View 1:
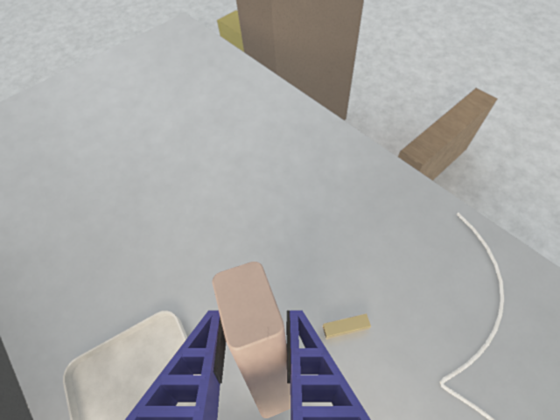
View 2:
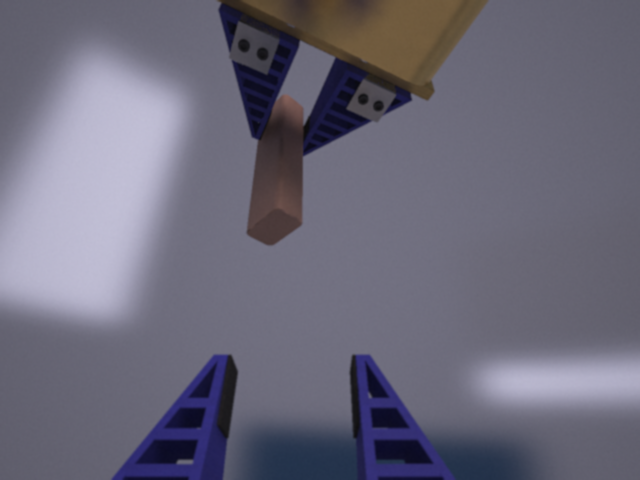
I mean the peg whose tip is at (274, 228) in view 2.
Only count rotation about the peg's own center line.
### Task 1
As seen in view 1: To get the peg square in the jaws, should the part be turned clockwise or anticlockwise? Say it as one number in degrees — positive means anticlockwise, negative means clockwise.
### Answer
-19
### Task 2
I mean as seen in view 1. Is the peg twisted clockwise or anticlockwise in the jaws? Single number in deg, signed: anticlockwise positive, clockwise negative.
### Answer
19
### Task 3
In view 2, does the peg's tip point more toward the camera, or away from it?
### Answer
Toward
